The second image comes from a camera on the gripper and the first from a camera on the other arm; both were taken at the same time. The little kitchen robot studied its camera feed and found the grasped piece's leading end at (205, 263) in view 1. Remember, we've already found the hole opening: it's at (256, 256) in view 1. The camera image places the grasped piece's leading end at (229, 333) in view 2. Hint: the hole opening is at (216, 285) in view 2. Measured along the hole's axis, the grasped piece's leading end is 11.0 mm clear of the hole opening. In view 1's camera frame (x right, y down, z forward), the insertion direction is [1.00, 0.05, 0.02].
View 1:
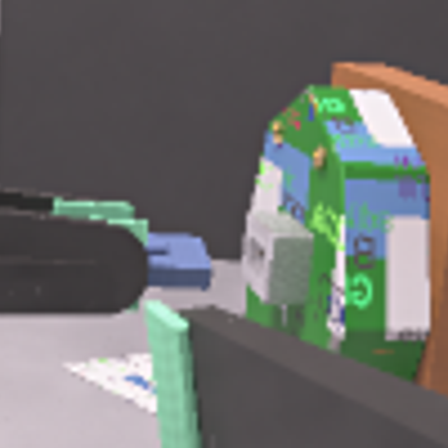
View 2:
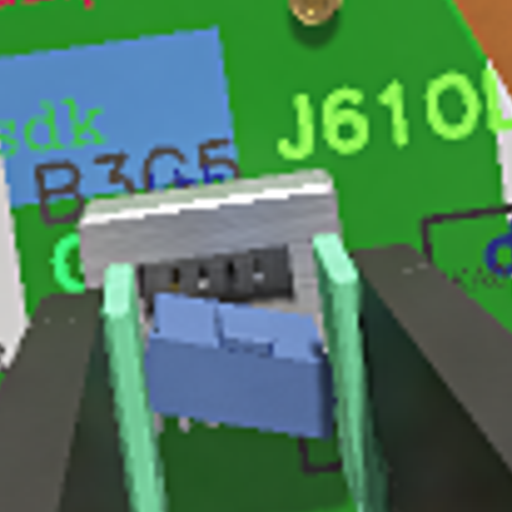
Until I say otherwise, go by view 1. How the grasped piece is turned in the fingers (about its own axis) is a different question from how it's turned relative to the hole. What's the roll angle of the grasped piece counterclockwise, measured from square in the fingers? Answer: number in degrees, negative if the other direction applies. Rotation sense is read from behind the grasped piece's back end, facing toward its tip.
-17.5

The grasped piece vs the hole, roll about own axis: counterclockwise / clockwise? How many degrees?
17.5° clockwise

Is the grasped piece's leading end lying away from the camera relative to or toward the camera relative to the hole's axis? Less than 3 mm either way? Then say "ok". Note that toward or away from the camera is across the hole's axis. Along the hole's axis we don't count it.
ok

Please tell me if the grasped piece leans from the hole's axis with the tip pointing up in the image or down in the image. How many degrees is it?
0.7° down

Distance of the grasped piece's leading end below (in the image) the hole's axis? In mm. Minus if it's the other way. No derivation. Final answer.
+2
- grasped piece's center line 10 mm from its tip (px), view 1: (158, 260)
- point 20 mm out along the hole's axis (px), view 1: (162, 251)
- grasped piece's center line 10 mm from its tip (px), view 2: (234, 360)
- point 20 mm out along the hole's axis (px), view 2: (213, 340)
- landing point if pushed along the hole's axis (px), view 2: (229, 303)
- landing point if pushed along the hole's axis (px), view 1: (256, 265)

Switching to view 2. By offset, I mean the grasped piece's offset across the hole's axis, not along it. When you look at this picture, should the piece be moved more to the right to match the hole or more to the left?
left

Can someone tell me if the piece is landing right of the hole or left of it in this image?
It's landing right of it.

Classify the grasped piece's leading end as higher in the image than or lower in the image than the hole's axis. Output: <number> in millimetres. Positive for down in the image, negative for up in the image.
+2

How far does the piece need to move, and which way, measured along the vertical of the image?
2 mm toward the top

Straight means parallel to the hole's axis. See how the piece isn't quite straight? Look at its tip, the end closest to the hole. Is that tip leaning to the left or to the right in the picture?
Left

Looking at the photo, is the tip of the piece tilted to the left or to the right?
To the left.
